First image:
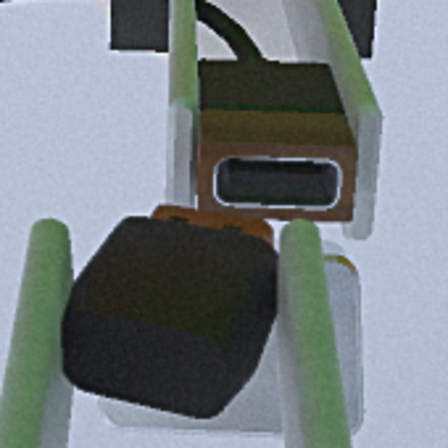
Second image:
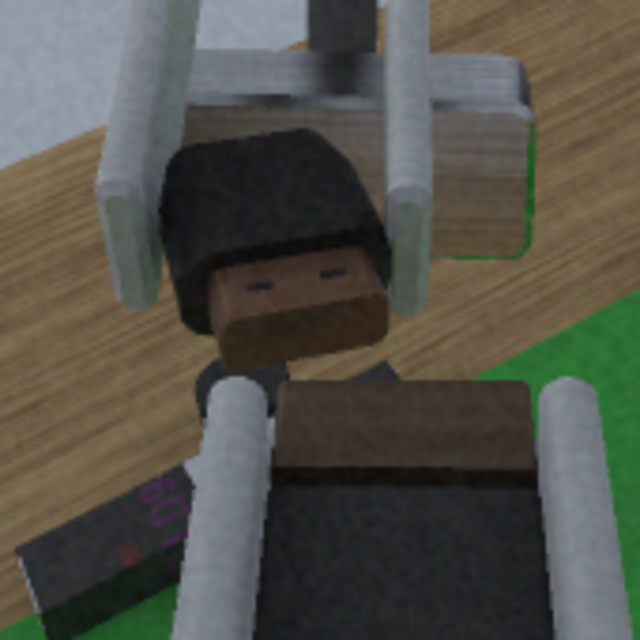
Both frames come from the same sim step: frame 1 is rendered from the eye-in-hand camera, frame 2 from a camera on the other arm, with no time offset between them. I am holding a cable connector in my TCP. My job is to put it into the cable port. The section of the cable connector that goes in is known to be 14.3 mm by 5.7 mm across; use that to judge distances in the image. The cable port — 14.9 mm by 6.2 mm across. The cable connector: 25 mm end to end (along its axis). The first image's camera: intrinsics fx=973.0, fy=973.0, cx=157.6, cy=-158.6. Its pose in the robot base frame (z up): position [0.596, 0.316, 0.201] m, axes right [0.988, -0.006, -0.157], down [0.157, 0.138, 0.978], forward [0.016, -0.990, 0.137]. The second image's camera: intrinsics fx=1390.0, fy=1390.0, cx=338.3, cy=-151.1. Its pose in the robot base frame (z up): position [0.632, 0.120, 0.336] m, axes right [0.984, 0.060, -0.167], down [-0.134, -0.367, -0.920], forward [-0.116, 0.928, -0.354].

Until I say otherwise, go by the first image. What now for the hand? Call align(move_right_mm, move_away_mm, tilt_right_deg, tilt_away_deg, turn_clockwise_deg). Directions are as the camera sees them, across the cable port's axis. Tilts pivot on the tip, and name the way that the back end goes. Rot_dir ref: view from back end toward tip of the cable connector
align(8.2, -0.5, 16, 9, 3)
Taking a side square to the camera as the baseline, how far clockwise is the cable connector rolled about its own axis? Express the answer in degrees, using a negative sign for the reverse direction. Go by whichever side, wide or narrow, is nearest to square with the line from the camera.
-26
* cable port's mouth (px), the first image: (277, 182)
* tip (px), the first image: (213, 233)
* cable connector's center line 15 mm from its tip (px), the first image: (173, 305)
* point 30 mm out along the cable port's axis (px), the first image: (308, 368)
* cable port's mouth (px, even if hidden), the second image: (404, 428)
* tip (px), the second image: (306, 332)
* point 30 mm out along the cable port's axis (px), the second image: (405, 172)
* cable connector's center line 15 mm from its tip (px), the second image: (268, 228)
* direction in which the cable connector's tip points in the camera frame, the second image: [0.26, 0.33, -0.91]
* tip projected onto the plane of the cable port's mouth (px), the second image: (300, 412)
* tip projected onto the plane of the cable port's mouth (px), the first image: (210, 192)
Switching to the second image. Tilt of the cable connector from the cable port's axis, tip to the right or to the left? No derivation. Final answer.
right
